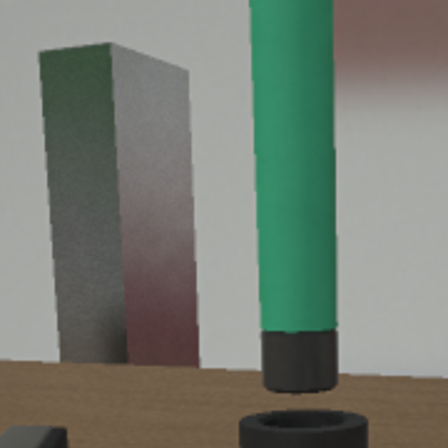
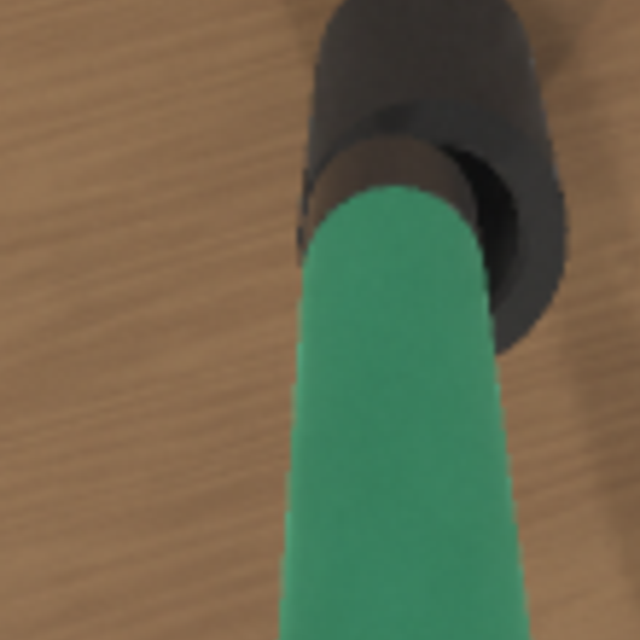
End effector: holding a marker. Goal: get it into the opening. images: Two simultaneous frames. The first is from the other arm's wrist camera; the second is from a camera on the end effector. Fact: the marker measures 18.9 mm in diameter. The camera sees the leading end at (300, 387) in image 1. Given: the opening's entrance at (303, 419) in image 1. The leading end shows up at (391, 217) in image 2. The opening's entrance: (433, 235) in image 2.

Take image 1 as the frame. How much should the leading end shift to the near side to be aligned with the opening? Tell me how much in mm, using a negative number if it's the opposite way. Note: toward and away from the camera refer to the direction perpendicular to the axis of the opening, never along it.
6.7

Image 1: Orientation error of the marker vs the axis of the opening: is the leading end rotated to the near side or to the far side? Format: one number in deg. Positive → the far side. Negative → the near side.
2

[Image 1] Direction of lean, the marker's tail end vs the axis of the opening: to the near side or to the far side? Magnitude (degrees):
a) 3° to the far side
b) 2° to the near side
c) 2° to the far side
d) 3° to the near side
b
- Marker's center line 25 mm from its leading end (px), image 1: (298, 285)
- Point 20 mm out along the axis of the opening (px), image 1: (302, 336)
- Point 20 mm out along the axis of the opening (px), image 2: (437, 313)
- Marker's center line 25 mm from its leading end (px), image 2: (395, 324)
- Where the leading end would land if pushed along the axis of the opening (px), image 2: (391, 193)
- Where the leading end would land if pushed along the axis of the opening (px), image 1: (301, 415)
